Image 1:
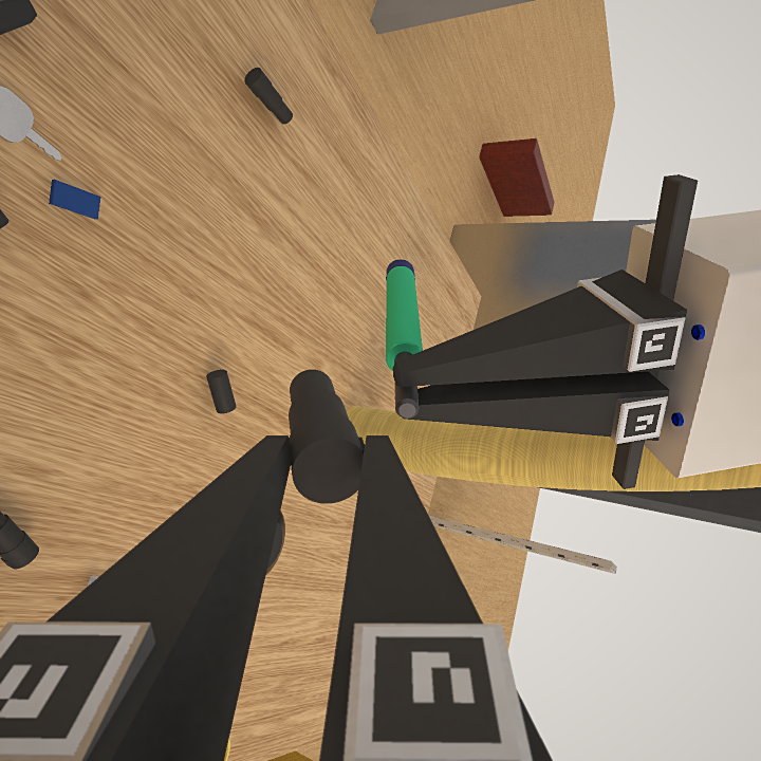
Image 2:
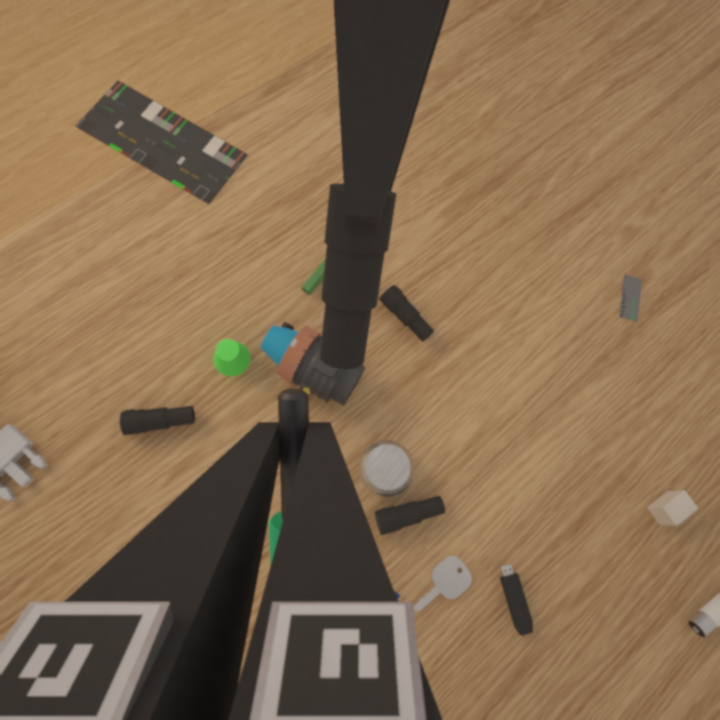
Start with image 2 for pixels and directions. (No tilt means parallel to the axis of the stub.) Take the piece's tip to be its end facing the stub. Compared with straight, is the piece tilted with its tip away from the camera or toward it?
It's tilted with its tip away from the camera.
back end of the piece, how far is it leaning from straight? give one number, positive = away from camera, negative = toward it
-13.4°
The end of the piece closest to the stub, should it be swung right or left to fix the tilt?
It should be swung right.
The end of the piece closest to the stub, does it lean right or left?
It leans left.
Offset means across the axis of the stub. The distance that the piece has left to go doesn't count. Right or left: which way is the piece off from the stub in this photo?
It's off to the right.
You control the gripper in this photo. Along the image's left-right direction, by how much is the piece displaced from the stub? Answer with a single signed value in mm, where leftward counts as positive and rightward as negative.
-14 mm
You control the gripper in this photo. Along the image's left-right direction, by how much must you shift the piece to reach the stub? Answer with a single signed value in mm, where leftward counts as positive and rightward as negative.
+14 mm
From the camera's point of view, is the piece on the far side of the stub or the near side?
The far side
